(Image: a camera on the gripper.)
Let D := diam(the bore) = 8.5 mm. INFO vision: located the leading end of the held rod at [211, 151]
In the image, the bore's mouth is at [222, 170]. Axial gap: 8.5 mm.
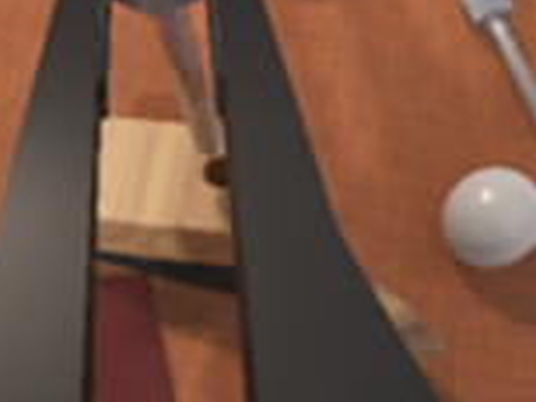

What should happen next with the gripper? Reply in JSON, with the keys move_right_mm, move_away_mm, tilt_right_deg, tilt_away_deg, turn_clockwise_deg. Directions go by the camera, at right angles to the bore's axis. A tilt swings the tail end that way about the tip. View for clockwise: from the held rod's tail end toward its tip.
{"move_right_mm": 2.0, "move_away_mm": 0.3, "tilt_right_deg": 6, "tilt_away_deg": 0, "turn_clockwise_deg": 0}
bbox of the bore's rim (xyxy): [203, 155, 242, 186]
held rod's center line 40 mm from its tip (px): [174, 28]
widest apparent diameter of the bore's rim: 39 px
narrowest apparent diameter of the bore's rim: 31 px
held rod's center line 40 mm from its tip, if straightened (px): [197, 26]
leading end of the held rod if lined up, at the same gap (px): [220, 149]
